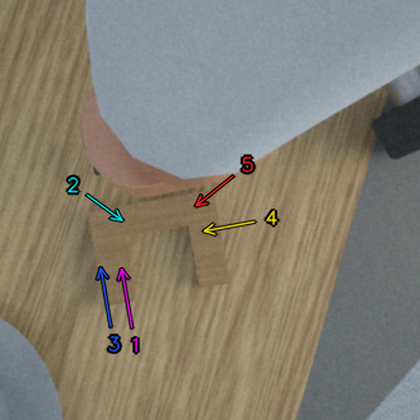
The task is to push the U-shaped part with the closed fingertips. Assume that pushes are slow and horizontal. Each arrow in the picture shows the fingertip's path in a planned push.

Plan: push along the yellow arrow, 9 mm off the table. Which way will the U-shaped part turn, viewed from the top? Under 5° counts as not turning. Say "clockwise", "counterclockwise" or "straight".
straight
